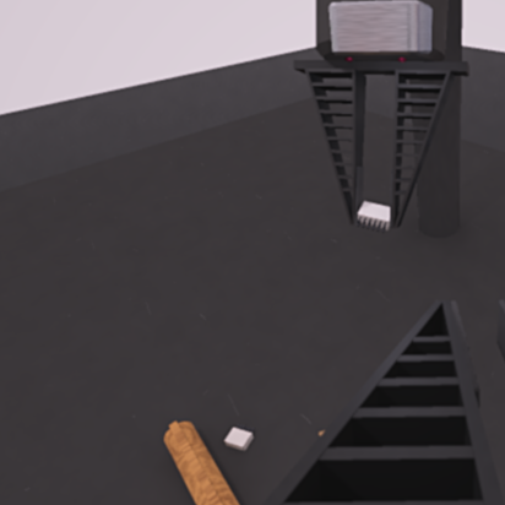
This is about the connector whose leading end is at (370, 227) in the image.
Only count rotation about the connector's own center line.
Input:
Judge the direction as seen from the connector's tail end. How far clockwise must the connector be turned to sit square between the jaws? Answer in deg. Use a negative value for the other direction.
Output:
10.2

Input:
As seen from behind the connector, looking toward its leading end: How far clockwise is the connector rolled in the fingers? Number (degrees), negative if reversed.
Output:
-10.2

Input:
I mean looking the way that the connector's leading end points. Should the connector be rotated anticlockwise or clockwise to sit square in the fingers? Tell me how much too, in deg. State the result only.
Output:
10.2° clockwise
